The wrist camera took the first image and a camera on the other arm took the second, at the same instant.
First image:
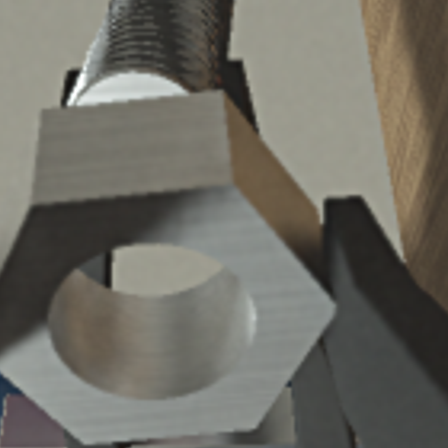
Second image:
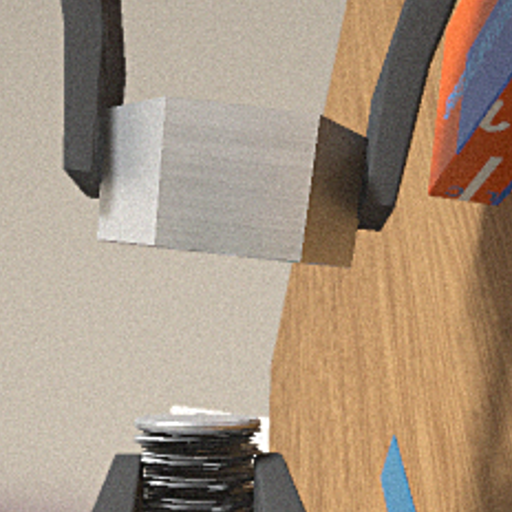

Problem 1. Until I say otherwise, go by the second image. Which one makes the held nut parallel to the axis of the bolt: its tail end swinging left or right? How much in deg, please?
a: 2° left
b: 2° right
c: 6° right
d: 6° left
d
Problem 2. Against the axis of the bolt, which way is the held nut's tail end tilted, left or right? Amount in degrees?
Right, 6°
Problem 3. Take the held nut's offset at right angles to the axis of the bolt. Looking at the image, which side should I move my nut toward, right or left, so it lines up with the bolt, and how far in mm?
Left, 4.8 mm
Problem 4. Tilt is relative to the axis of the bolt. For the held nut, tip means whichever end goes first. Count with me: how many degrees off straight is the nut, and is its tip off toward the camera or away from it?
7 degrees, away from the camera.
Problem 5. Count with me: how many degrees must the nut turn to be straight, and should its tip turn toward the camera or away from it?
7 degrees, toward the camera.
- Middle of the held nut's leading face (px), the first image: x=150, y=224
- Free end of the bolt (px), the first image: x=139, y=139
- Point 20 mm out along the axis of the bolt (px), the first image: x=122, y=202
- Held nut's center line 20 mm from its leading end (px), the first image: x=151, y=324
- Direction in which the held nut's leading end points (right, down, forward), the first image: [-0.03, -0.64, 0.77]
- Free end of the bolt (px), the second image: x=197, y=417
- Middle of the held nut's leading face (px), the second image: x=224, y=254
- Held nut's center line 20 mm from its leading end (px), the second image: x=238, y=127
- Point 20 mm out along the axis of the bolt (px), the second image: x=197, y=301
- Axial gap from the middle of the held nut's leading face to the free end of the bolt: 0.0279 m
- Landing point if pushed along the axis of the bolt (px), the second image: x=224, y=416
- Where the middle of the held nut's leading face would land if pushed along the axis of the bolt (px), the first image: x=169, y=132
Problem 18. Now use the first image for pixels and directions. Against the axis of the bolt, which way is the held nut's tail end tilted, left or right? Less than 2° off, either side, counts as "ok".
Right
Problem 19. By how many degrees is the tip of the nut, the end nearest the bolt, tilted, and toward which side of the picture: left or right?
8° to the left
